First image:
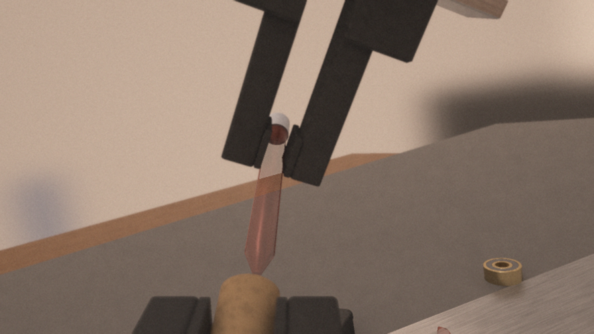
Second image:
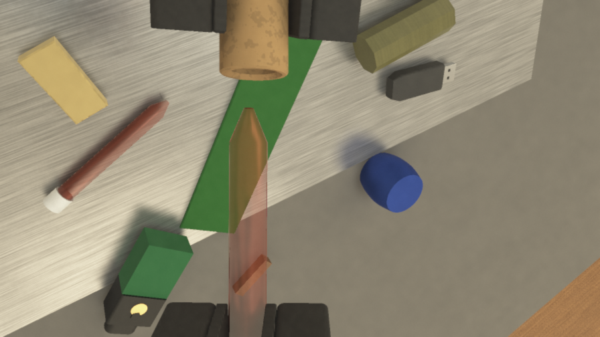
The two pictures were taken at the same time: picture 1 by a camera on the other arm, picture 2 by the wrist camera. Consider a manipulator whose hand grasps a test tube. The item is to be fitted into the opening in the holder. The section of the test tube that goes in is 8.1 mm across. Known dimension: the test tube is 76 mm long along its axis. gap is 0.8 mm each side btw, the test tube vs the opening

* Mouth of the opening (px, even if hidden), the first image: (250, 292)
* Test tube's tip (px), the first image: (256, 274)
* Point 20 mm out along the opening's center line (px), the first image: (258, 231)
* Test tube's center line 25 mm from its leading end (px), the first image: (265, 208)
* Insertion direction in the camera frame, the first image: [-0.03, 0.59, -0.80]
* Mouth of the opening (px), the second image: (254, 74)
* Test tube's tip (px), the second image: (248, 108)
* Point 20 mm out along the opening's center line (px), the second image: (253, 170)
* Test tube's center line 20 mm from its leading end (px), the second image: (248, 201)
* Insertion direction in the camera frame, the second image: [0.00, -1.00, -0.03]
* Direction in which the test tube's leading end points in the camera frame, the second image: [0.01, -1.00, -0.03]
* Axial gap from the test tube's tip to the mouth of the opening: 0.7 cm
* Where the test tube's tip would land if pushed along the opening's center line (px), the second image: (248, 76)
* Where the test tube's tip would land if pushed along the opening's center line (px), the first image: (253, 297)
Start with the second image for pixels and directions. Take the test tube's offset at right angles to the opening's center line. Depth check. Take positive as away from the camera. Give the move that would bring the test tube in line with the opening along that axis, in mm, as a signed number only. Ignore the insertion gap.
-2
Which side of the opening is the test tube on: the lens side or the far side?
the far side
